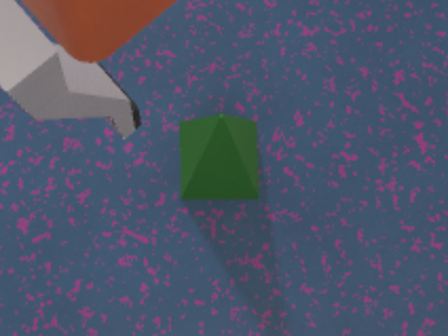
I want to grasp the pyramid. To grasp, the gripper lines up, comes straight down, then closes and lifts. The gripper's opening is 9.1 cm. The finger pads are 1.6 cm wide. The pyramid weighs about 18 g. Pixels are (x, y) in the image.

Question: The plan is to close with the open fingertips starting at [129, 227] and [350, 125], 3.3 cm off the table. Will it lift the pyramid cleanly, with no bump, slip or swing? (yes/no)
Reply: no
